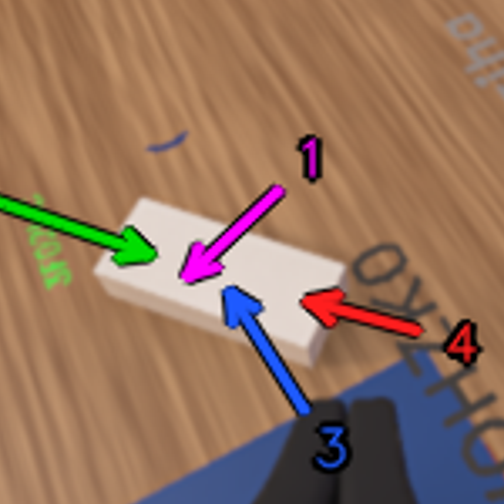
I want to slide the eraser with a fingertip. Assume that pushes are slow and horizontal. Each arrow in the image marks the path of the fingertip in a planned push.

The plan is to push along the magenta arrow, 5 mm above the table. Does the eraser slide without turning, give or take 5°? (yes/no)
no
